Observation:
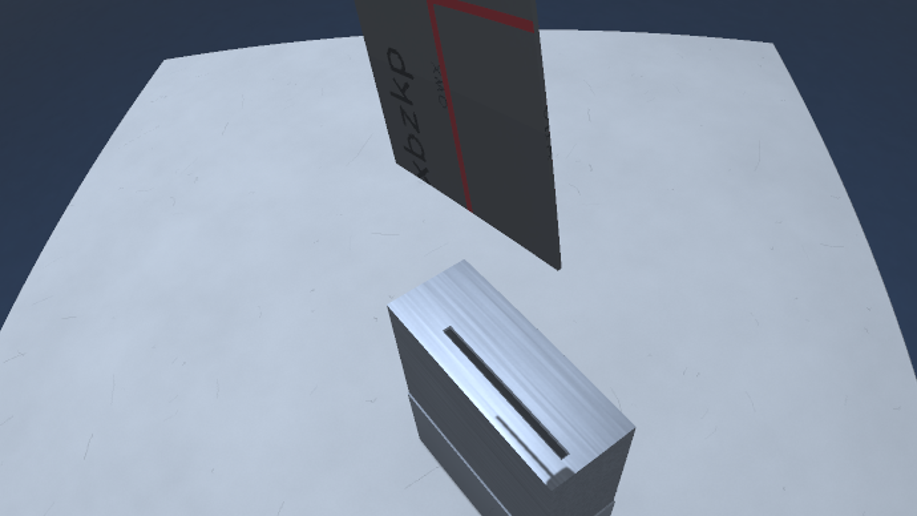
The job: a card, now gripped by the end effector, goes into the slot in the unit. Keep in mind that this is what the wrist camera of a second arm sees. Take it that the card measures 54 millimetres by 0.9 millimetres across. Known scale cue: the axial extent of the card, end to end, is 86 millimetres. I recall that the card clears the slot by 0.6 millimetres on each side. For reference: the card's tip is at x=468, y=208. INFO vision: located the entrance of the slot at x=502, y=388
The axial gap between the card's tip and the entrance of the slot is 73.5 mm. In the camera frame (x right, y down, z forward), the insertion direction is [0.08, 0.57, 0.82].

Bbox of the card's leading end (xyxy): [399, 164, 556, 268]
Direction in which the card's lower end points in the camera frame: [0.16, 0.66, 0.73]
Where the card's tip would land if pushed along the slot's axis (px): x=485, y=400

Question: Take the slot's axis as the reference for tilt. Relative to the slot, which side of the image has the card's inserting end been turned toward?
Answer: Right

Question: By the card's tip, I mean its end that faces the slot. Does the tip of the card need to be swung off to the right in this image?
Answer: No.

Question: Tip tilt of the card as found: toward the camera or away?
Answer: As found, the tip is tilted 7° toward the camera.

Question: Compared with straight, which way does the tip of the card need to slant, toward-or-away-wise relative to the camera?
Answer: Away from the camera

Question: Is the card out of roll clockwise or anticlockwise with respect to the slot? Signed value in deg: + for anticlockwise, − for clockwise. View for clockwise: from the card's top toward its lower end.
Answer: 1

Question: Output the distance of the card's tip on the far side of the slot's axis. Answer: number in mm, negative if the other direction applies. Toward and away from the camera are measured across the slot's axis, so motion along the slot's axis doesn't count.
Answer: -4

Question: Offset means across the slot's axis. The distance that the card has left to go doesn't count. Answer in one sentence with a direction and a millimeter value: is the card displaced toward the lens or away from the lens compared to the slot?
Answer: It is displaced 4 mm toward the lens.
